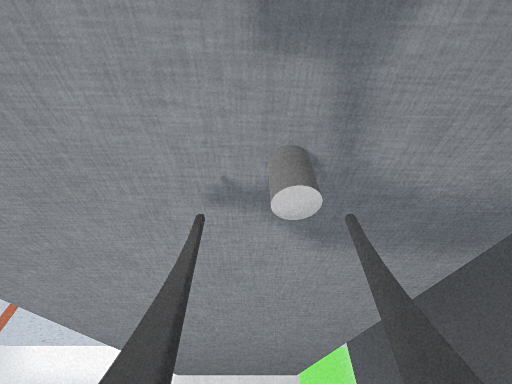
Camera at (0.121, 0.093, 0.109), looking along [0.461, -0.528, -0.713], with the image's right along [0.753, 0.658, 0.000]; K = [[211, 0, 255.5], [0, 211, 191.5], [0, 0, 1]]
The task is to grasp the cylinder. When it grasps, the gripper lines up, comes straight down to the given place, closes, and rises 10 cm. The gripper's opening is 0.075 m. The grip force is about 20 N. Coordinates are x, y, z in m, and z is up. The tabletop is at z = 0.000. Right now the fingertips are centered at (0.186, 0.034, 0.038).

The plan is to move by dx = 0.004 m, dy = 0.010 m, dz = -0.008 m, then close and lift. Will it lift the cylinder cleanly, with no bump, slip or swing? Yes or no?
Yes

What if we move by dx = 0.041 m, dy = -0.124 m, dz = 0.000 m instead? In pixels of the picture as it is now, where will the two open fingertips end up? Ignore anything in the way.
(172, 298) and (253, 298)

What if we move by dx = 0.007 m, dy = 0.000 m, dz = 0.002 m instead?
(214, 224) and (353, 224)

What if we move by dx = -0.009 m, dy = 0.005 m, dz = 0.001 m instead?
(193, 206) and (344, 206)

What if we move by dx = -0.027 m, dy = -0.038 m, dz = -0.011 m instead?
(135, 213) and (259, 213)

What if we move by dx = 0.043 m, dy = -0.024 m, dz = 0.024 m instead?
(238, 295) and (362, 295)
